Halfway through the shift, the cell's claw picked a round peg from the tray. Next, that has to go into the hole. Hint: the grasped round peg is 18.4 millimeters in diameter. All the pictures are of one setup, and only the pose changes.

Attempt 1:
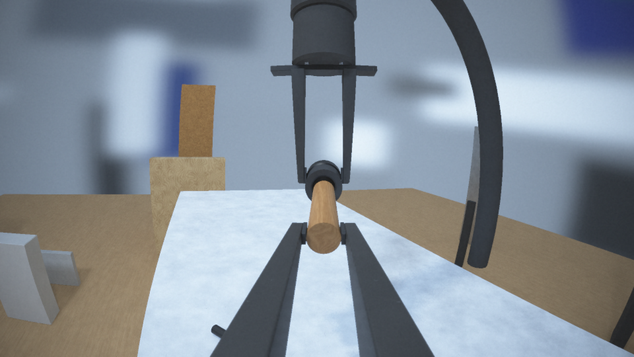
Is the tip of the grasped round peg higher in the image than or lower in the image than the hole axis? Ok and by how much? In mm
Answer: 0.0 mm
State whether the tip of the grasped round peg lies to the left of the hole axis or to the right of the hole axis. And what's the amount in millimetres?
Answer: 0.0 mm
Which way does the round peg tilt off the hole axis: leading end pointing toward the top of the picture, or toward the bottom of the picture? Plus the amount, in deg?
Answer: 0.0°
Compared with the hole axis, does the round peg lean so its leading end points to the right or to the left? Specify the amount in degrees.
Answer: 0.0°
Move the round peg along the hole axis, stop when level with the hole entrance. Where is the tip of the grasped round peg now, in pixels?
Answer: (323, 187)
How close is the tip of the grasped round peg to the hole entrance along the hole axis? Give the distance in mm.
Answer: Can't tell exactly from nearly end-on: probably 2 to 28 mm. A side view would settle it.

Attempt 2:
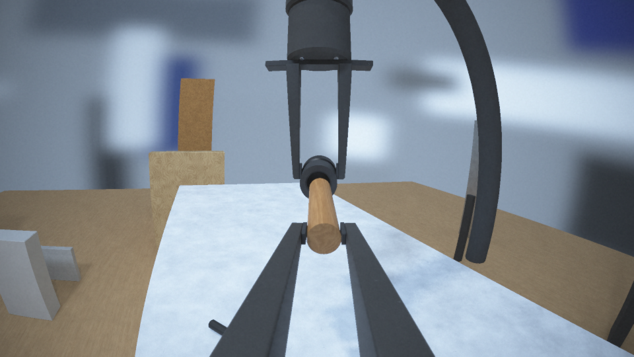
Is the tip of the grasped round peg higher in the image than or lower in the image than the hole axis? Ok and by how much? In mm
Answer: 1.4 mm lower
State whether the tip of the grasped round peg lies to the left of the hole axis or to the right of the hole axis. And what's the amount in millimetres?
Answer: 1.5 mm right
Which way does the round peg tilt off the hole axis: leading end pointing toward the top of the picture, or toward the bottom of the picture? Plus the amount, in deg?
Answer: 0.0°
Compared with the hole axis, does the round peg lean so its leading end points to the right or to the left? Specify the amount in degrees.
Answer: 2.1° left
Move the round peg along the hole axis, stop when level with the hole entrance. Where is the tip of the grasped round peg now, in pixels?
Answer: (320, 185)
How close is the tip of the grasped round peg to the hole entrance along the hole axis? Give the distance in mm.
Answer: Can't tell exactly from nearly end-on: probably 2 to 28 mm. A side view would settle it.

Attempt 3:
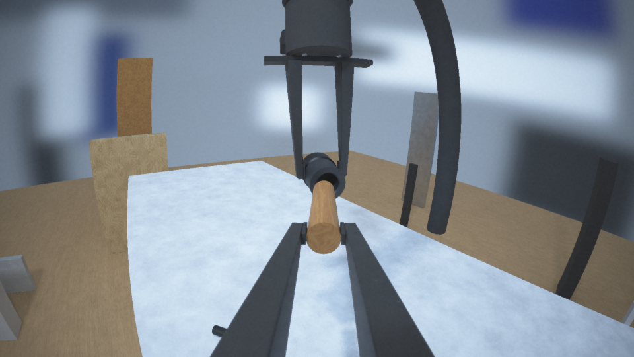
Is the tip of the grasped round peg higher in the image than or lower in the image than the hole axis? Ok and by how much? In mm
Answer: 0.1 mm lower
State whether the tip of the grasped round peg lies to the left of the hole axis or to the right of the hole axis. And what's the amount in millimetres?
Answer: 7.6 mm left
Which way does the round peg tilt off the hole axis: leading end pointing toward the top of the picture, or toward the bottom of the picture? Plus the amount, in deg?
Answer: 7.7° down
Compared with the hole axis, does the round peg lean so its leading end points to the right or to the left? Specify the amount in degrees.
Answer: 13.7° right
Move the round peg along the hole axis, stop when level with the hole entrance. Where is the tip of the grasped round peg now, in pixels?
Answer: (320, 185)
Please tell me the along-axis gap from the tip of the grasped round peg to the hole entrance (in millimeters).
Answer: 14.2
